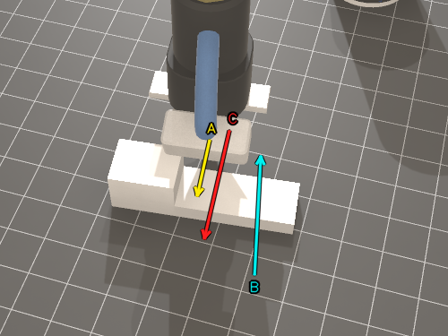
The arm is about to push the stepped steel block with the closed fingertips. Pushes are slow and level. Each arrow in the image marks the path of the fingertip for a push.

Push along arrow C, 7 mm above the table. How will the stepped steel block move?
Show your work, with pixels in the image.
The push goes from (229, 131) to (204, 238).
In the image, it goes mostly down.
The center of mass is at (183, 186). Projected to the push's height, it's at (183, 191).
The push's line passes right of the center of mass.
Pushing down, right of the center of mass, turns it clockwise.
Answer: It slides, and turns clockwise by about 50° (seen from above).
